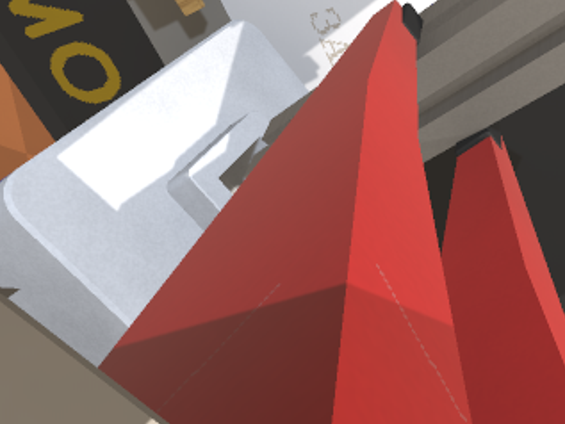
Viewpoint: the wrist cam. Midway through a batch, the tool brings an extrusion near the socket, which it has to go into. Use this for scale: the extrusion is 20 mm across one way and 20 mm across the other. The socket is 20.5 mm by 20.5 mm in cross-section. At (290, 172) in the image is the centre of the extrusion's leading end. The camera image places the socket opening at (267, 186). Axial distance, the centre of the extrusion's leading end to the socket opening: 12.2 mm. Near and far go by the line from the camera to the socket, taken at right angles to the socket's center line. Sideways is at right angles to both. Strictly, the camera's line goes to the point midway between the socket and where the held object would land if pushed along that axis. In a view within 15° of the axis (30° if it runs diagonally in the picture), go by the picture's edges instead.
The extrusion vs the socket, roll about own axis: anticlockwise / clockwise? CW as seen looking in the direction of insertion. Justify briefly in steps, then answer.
Across its tip, its midline runs from (257, 147) to (321, 196)
Matched to the socket, that would run from (262, 141) to (317, 202)
So it's rolled about 14° anticlockwise
=> Anticlockwise

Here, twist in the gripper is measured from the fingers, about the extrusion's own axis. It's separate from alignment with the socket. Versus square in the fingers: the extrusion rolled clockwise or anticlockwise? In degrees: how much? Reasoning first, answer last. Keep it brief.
Across its tip, its midline runs from (257, 147) to (321, 196)
Square in the fingers, that would run from (260, 142) to (319, 200)
So it's rolled about 9° anticlockwise
=> Anticlockwise, 9°

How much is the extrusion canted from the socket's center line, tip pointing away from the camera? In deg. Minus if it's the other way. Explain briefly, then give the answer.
If it were straight, the extrusion would be seen about 47° from end-on
It's seen about 47° from end-on
Its back end leans 47 - 47 = 0°
=> 0

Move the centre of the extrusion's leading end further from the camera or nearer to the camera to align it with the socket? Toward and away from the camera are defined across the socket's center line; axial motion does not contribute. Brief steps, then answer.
Tip at (290, 172), socket at (267, 186)
Gap along the axis ≈ 12.2 mm
Pushed straight in, it lands at (258, 190)
Its miss has a component of 9.4 px nearer to the camera
Scale that way ≈ 2.89 px/mm
Offset = 9.4 / 2.89 = 3.3 mm
=> Further

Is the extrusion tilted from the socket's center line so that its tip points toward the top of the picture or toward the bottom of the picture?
Down

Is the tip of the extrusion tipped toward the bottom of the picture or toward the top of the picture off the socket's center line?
Down

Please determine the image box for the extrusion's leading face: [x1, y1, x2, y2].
[243, 119, 331, 226]

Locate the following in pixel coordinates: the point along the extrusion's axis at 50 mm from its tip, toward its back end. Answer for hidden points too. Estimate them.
(443, 74)

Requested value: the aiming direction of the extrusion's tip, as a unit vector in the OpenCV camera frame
[-0.76, 0.40, 0.52]
